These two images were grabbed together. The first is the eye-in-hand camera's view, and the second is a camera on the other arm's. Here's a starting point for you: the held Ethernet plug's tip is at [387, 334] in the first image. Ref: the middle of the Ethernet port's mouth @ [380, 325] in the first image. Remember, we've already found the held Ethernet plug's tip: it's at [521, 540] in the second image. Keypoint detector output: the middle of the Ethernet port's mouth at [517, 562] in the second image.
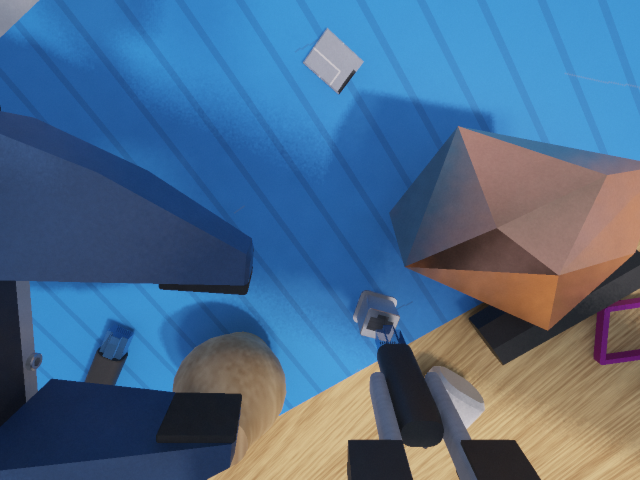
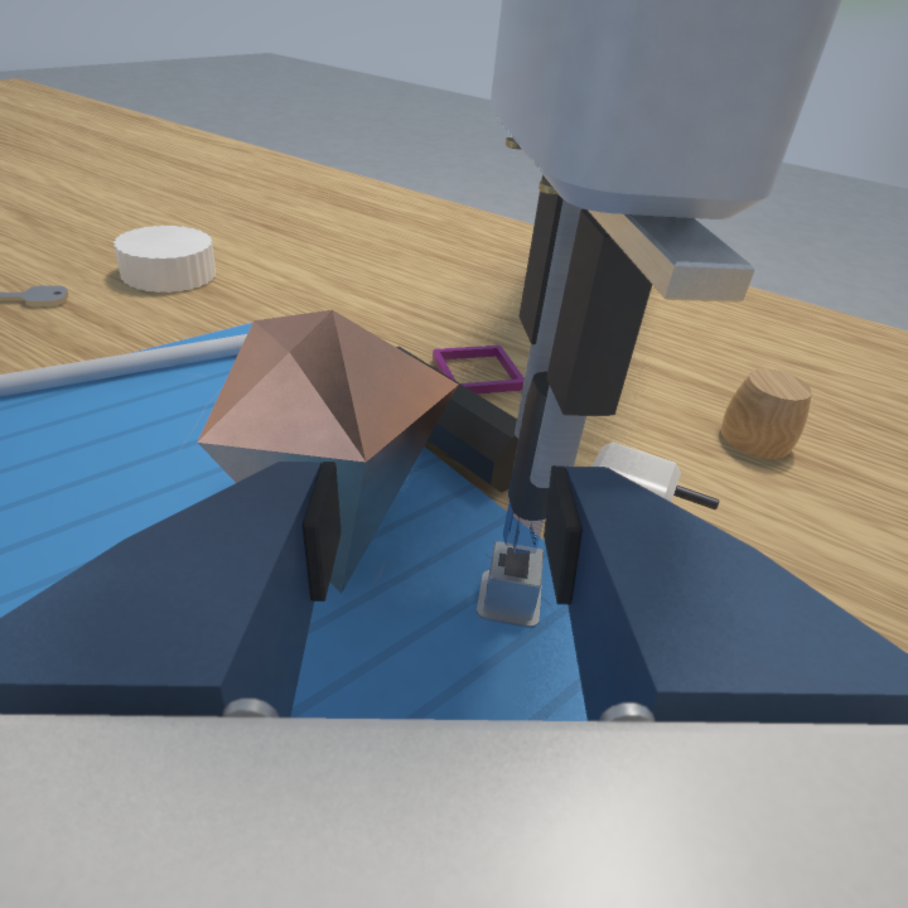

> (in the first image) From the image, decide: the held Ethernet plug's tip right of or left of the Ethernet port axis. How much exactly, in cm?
right, 0.2 cm

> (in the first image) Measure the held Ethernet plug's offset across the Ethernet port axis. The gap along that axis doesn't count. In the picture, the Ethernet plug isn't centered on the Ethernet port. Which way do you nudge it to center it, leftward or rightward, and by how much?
Leftward, 2 mm
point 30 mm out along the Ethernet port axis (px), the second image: [533, 489]
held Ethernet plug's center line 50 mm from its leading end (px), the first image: [416, 418]
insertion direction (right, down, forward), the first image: [0.00, -0.29, 0.96]

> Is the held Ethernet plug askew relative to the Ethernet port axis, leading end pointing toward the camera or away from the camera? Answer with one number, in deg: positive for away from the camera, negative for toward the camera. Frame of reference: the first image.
0.0
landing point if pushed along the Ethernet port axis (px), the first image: [384, 326]

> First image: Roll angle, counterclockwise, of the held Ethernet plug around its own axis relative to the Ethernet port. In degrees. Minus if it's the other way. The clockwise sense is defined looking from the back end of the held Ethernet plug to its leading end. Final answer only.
16.3

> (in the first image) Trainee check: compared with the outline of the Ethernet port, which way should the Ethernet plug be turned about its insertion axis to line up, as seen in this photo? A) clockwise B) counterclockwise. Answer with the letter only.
A
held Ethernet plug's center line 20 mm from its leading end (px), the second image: [532, 491]
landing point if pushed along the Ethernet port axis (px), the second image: [517, 557]
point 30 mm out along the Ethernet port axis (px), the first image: [392, 364]
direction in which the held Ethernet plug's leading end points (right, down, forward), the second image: [-0.09, 0.79, 0.60]

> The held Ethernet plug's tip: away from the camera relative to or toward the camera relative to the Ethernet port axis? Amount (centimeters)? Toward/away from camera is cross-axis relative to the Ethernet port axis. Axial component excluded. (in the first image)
away, 0.1 cm
